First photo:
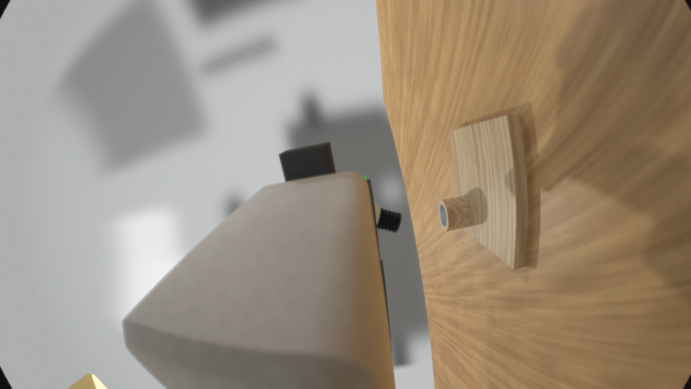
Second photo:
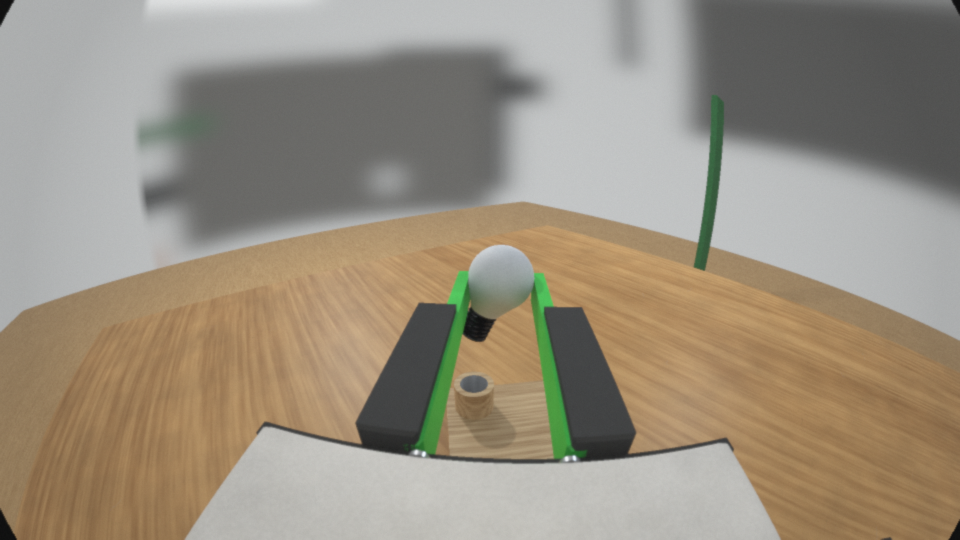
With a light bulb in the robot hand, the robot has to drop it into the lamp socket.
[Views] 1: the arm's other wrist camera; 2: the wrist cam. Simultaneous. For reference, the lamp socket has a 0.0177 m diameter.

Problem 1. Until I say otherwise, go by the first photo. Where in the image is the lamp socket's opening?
[443, 215]
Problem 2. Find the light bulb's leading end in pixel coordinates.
[398, 223]
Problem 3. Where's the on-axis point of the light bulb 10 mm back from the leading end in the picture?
[385, 220]
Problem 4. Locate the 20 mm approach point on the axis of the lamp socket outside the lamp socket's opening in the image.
[418, 220]
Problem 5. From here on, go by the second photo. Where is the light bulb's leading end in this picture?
[472, 333]
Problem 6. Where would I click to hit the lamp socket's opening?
[474, 383]
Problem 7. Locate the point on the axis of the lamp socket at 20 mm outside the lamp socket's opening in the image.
[473, 358]
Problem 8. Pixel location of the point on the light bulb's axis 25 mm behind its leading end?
[490, 298]
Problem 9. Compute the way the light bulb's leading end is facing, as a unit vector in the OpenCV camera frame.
[-0.42, 0.86, 0.30]
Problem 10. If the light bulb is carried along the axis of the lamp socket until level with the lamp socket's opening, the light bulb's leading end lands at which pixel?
[473, 381]
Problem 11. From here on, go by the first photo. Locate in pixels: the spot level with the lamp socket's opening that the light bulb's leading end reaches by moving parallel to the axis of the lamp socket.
[442, 215]
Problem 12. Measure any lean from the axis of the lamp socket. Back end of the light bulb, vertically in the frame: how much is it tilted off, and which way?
23°, up
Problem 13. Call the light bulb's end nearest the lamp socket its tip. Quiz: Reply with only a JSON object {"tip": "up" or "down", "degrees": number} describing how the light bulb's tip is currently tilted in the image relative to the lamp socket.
{"tip": "down", "degrees": 23}
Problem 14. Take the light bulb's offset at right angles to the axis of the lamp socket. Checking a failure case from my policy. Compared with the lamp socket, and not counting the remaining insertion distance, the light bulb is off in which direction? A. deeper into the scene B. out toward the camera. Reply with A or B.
A
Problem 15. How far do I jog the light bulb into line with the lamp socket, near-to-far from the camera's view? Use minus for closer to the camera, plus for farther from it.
-2.2 mm
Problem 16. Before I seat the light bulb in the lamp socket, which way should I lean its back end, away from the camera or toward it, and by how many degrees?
Away from the camera, by 10 degrees.
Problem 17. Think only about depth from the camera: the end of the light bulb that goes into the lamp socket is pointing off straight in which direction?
Away from the camera
